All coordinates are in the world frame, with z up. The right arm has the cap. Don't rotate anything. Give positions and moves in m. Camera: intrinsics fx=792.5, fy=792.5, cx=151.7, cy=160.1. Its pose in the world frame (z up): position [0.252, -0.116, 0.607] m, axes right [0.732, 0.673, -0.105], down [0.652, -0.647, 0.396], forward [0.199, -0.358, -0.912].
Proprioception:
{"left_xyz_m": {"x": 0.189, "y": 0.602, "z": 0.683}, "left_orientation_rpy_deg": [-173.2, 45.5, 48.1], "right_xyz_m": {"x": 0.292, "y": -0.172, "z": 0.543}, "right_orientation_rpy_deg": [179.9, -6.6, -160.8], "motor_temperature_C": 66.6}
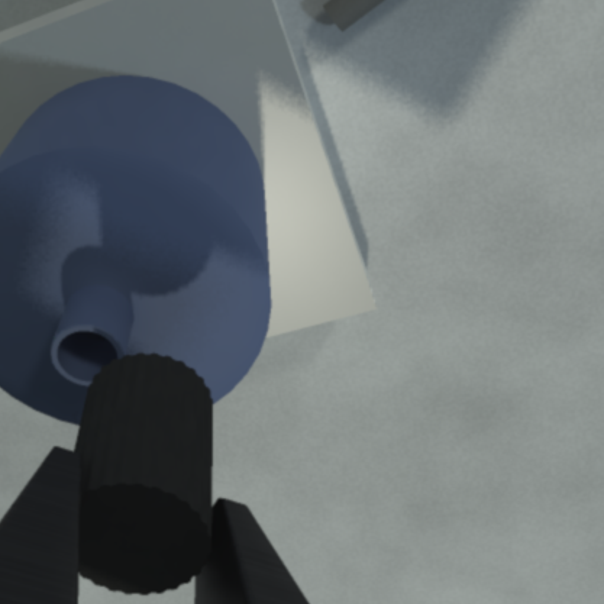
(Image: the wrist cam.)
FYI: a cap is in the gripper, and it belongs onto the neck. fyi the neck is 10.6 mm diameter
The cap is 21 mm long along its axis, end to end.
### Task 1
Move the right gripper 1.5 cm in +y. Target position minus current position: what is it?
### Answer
{"x": 0.000, "y": 0.015, "z": 0.000}
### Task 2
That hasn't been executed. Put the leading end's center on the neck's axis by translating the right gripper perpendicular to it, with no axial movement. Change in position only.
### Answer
{"x": -0.007, "y": -0.007, "z": 0.000}
